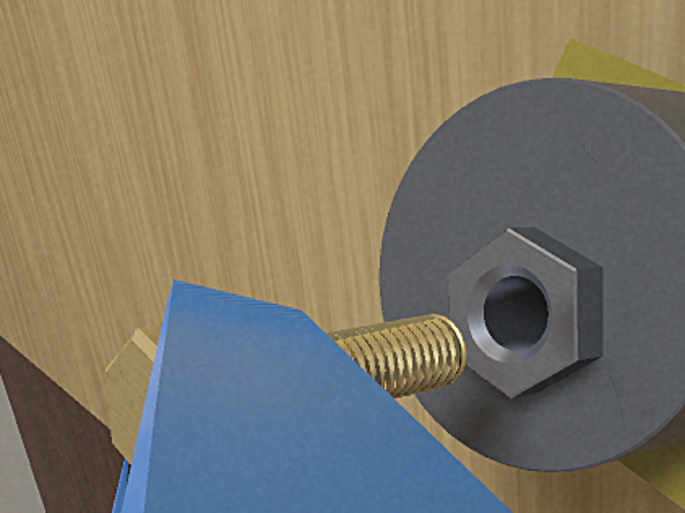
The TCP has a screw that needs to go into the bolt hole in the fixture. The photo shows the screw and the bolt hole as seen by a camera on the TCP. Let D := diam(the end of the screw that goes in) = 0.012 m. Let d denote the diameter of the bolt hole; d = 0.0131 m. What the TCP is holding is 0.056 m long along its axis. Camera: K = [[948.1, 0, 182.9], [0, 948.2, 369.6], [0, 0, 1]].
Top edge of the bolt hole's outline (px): x=502, y=276
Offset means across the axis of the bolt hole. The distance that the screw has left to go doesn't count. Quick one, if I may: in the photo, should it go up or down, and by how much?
Up, 4.4 mm
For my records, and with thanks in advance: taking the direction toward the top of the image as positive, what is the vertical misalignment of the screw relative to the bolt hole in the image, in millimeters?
-4.4 mm
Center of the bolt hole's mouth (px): x=507, y=314
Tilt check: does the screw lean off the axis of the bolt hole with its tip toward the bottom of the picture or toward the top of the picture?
Up
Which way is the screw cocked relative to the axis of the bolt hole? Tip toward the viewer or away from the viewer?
Toward
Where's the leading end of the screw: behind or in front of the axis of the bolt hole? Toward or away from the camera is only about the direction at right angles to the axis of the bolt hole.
In front
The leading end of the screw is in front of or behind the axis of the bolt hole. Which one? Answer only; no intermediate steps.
In front
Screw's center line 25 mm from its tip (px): x=322, y=374
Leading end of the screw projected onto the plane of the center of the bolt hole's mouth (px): x=517, y=338
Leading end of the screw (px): x=438, y=350
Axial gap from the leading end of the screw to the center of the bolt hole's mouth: 0.0207 m
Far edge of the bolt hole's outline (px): x=476, y=318
